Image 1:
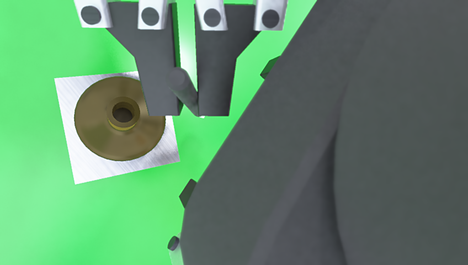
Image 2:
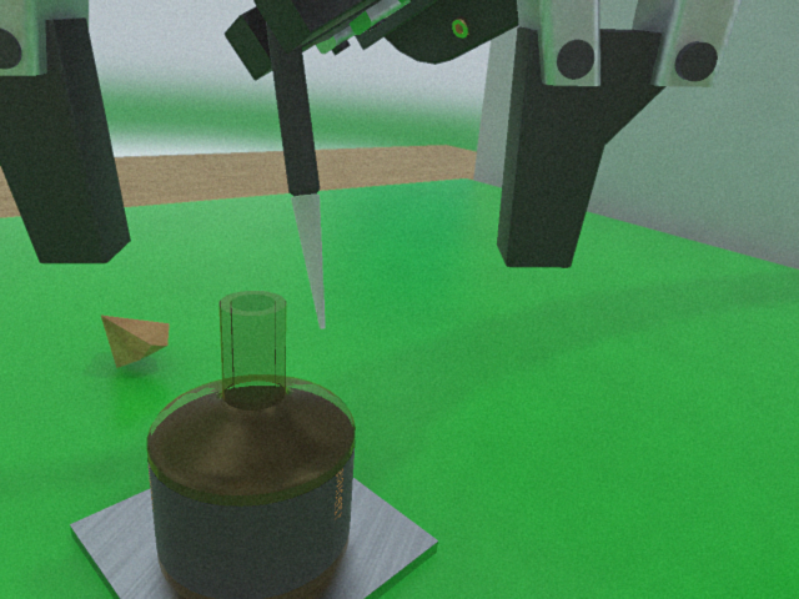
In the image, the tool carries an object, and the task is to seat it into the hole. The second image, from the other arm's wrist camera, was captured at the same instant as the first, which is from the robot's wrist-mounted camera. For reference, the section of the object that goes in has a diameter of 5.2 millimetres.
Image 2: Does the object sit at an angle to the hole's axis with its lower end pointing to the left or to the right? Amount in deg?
8 deg right
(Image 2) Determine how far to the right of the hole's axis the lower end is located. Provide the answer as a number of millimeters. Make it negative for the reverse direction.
+14.2
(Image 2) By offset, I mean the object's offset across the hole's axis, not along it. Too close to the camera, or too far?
Too close.
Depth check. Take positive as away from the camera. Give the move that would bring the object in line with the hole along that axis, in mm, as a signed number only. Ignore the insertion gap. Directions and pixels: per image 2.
+35.4
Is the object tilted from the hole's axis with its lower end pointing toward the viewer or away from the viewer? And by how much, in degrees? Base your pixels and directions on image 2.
19 deg toward
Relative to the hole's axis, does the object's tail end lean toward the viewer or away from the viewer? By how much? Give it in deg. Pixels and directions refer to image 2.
19 deg away
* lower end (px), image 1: (203, 117)
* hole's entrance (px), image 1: (123, 112)
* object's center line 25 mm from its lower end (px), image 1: (198, 110)
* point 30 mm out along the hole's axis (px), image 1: (125, 103)
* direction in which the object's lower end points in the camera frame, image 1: [-0.03, 0.06, 1.00]
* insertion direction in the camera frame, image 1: [-0.38, 0.04, 0.92]
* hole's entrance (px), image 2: (253, 302)
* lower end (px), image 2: (322, 328)
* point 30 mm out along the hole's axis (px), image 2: (250, 177)
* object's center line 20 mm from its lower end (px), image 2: (308, 219)
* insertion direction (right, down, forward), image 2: [-0.08, 0.92, 0.38]
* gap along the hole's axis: 9.8 mm
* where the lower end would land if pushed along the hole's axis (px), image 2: (321, 375)
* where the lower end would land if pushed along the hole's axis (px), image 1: (198, 118)
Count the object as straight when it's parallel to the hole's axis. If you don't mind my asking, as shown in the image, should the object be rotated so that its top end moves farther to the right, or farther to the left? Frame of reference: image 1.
Its top end should move 21° farther to the right.
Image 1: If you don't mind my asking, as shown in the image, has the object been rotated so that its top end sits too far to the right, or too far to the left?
Its top end sits 21° too far to the left.
